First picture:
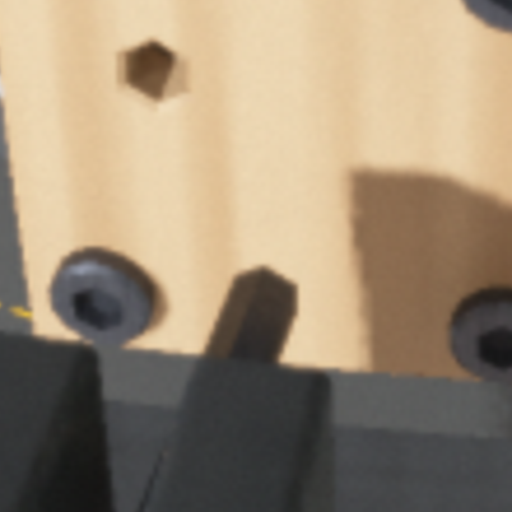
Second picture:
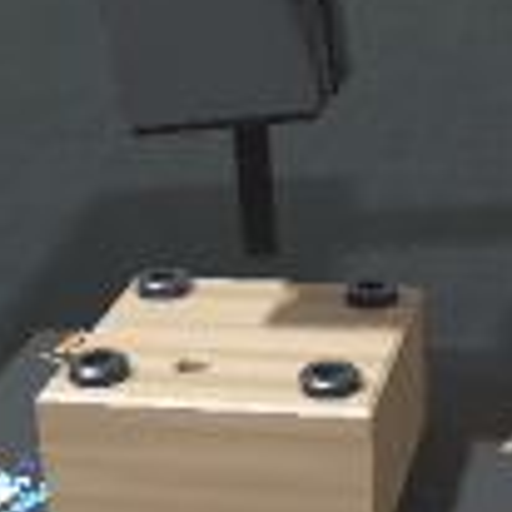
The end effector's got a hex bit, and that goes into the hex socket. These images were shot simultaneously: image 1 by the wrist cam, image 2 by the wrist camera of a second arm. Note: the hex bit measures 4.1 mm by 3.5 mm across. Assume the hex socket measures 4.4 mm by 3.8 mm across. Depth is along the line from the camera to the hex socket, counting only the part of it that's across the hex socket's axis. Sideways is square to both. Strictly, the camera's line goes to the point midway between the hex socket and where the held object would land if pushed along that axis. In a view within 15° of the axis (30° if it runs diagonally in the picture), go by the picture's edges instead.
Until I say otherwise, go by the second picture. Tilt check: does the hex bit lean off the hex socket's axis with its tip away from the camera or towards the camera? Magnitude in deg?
5.0° away
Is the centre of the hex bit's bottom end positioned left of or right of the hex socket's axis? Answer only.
right
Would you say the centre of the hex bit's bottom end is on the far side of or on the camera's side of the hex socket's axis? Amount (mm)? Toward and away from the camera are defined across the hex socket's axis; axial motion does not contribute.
6.1 mm to the far side
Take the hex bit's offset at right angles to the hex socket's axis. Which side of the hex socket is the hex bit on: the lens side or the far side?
the far side
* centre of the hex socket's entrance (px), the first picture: [155, 76]
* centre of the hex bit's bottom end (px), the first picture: [267, 289]
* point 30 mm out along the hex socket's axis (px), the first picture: [19, 437]
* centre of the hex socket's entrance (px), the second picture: [192, 363]
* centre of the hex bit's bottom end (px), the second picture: [261, 256]
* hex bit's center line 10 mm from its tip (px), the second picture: [254, 176]
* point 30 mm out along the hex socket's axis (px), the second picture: [172, 107]
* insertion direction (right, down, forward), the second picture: [0.01, 0.92, 0.40]
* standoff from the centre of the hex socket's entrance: 10.2 mm
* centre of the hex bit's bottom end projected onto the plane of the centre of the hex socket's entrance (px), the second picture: [265, 337]
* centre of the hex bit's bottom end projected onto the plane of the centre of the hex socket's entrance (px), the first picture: [296, 179]
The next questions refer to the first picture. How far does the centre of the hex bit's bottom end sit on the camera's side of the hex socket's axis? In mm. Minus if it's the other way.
-3.9
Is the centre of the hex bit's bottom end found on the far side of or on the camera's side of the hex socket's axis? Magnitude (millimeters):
3.9 mm to the far side
